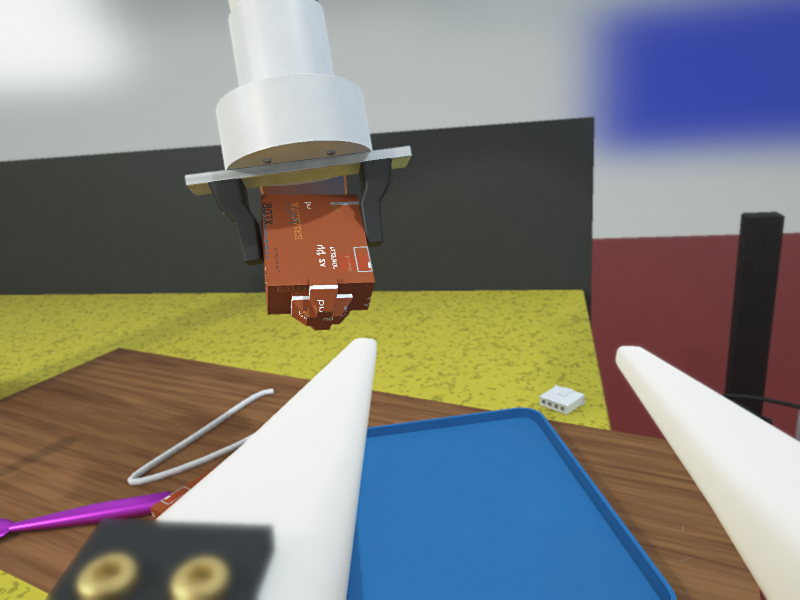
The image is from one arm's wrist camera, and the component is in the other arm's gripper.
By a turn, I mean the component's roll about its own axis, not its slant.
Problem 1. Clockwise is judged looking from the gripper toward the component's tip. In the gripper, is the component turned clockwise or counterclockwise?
Counterclockwise
